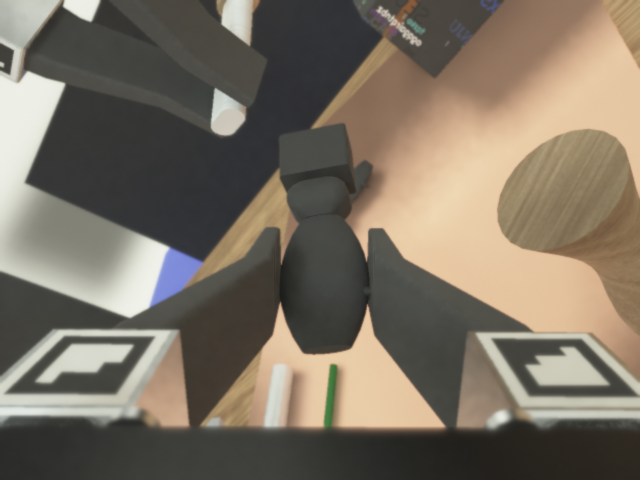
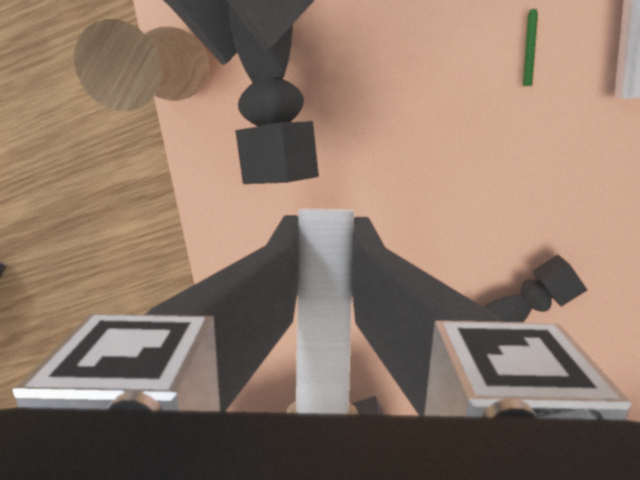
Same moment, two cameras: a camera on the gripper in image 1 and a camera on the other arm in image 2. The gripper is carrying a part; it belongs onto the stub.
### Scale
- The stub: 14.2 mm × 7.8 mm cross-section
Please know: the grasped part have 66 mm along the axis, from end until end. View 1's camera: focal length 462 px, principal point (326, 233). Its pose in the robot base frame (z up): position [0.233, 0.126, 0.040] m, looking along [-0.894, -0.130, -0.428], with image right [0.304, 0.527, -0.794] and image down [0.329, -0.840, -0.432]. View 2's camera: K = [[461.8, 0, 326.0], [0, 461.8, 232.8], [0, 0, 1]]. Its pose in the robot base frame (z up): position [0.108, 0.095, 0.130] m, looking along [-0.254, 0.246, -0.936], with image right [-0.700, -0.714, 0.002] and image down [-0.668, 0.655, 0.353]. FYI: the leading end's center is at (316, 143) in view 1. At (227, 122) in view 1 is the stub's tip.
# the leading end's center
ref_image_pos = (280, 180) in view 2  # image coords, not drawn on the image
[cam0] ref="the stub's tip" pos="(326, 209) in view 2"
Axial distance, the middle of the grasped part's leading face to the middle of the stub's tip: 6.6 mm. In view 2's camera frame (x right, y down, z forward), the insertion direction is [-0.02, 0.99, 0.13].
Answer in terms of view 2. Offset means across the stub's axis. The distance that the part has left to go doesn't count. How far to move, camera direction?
24.9 mm toward the camera.
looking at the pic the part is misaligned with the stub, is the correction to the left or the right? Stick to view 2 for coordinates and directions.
to the right
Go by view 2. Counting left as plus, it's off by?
12.8 mm
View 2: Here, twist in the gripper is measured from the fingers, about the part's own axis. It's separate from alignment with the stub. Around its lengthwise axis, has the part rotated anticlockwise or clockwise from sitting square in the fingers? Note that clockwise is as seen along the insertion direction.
Anticlockwise
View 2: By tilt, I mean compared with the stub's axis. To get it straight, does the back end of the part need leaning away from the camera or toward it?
Away from the camera
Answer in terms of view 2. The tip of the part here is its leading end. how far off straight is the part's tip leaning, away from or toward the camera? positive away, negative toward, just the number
+2.9°
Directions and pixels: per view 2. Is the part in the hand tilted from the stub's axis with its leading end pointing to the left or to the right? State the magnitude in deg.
7.4° right
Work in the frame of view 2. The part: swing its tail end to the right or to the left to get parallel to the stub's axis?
Right
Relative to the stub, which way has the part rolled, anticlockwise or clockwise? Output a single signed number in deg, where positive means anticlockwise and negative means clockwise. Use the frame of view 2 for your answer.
-41.5
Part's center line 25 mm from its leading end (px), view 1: (320, 208)
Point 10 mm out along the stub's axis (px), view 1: (225, 148)
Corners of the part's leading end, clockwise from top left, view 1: (278, 134), (344, 121), (352, 152), (291, 164)
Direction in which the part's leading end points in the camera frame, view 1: [-0.05, -0.84, 0.54]
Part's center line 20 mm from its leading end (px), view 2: (272, 113)
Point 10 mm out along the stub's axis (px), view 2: (327, 170)
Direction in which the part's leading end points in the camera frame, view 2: [0.11, 0.98, 0.19]
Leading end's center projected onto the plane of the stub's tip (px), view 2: (280, 202)
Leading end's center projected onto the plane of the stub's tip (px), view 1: (316, 126)
